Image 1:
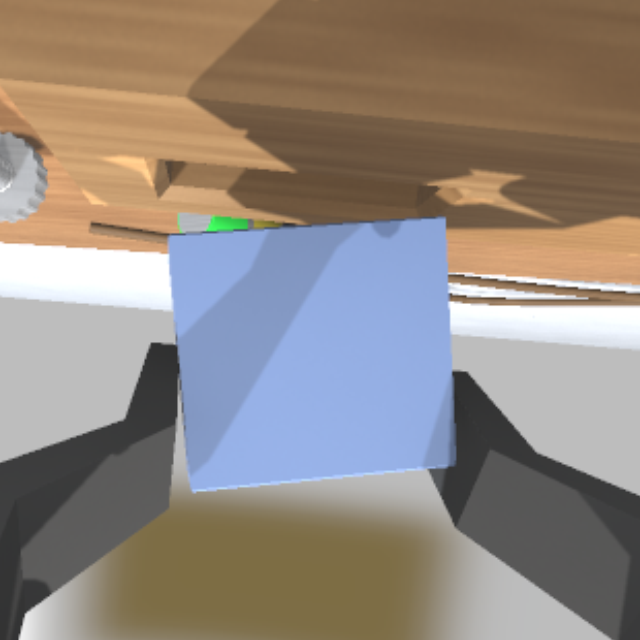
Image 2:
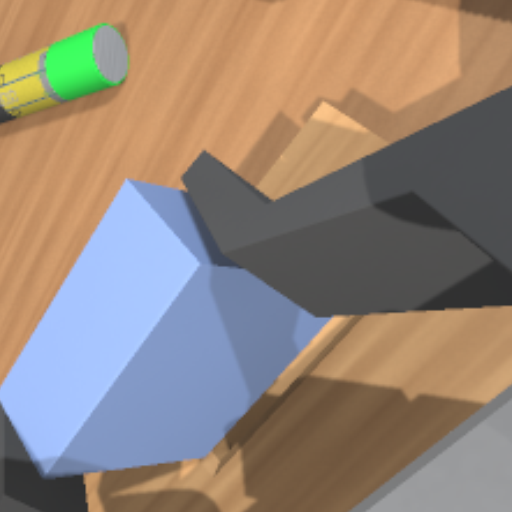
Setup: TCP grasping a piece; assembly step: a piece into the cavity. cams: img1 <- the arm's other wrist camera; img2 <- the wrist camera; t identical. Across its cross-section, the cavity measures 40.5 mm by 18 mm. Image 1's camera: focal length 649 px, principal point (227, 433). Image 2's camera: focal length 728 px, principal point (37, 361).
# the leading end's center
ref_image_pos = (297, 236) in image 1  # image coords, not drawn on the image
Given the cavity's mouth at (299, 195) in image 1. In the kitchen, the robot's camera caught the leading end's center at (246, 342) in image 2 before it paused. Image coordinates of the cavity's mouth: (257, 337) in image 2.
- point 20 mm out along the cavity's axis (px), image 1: (286, 328)
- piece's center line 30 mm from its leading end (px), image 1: (311, 436)
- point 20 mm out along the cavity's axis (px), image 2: (190, 318)
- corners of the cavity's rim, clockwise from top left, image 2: (303, 208), (386, 273), (213, 460), (154, 388)
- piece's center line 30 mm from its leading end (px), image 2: (109, 339)
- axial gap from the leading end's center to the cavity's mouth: 6.5 mm
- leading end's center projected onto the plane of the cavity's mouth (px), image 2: (266, 347)
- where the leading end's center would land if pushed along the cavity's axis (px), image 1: (301, 190)

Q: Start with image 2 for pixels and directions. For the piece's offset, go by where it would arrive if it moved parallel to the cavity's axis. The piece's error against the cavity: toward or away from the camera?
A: Toward

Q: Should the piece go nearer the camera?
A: No

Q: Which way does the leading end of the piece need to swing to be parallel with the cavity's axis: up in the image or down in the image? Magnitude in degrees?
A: down, 9°

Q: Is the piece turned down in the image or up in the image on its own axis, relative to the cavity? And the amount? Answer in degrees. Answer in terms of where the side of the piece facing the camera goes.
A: down, 4°

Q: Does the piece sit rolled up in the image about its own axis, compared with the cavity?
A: no

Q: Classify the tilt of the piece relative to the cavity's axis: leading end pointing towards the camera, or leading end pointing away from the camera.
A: towards

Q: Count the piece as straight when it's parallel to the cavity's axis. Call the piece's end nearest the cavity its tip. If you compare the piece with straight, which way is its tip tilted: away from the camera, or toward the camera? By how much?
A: Toward the camera, 4 degrees

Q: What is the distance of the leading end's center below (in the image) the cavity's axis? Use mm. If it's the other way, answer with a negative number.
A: 1.2
